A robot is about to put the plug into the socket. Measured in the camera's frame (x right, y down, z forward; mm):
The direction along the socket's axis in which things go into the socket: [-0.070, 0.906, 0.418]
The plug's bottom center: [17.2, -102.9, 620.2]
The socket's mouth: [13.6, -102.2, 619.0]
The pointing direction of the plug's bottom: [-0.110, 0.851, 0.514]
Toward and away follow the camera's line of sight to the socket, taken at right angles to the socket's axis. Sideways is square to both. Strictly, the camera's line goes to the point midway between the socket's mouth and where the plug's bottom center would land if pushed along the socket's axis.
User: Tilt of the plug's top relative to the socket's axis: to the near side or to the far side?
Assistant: Near side
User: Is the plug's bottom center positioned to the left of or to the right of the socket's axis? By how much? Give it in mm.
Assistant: Right, 4 mm
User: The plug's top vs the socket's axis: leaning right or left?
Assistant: Right
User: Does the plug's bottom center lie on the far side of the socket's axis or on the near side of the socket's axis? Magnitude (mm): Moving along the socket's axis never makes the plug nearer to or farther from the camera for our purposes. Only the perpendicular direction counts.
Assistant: Far side, 2 mm
